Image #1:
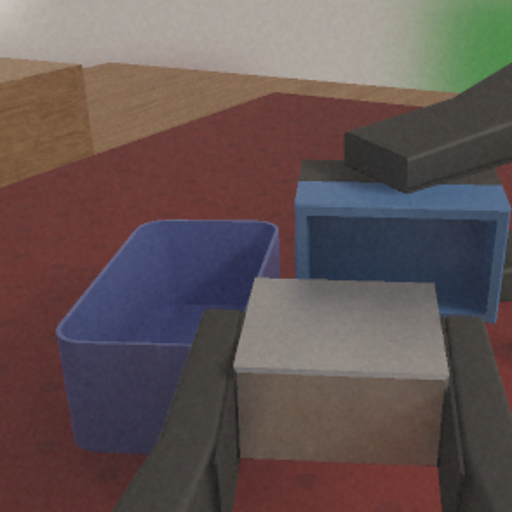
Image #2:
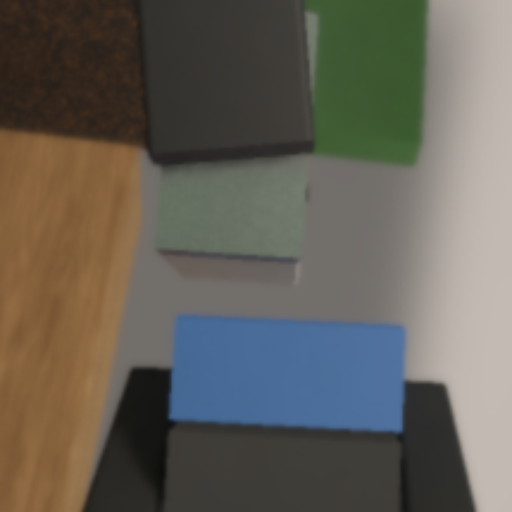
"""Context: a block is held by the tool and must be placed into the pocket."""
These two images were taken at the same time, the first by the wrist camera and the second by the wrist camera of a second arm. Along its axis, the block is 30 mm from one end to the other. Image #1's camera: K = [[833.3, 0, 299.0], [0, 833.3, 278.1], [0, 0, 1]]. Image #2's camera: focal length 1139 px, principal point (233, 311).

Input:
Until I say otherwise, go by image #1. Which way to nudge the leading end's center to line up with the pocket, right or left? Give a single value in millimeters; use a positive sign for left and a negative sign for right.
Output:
-10.5
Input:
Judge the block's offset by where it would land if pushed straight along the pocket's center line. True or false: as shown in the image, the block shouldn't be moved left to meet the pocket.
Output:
True
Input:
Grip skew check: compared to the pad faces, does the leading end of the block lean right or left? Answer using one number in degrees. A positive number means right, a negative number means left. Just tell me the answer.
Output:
0.4
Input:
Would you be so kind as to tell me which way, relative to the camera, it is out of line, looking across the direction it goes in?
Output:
Away from the camera
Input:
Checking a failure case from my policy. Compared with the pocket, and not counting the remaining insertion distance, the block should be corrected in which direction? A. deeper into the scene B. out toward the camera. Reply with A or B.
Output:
B
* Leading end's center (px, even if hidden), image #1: (342, 320)
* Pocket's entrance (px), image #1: (398, 266)
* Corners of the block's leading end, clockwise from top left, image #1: (258, 279), (430, 284), (423, 360), (260, 354)
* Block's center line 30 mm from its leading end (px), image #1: (338, 420)
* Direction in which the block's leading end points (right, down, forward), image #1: [0.07, -0.46, 0.89]
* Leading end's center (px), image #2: (233, 271)
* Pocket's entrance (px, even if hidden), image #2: (289, 328)
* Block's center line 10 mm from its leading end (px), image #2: (239, 196)
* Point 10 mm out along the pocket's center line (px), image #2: (293, 246)
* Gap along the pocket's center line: 7.5 mm
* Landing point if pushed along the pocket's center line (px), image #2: (230, 328)
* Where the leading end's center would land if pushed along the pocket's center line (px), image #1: (343, 300)
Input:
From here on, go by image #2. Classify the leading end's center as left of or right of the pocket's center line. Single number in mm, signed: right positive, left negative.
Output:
-7.4
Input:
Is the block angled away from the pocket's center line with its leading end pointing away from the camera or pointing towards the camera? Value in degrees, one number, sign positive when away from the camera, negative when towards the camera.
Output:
0.0
